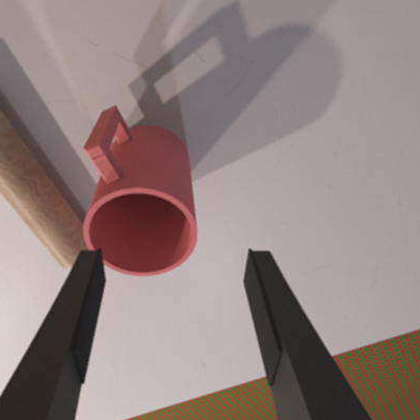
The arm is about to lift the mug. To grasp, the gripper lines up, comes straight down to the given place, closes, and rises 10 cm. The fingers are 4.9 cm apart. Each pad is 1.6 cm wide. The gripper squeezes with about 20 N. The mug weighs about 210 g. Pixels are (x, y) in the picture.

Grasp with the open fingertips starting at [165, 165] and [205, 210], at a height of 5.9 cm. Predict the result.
A finger hits the mug on the way in.
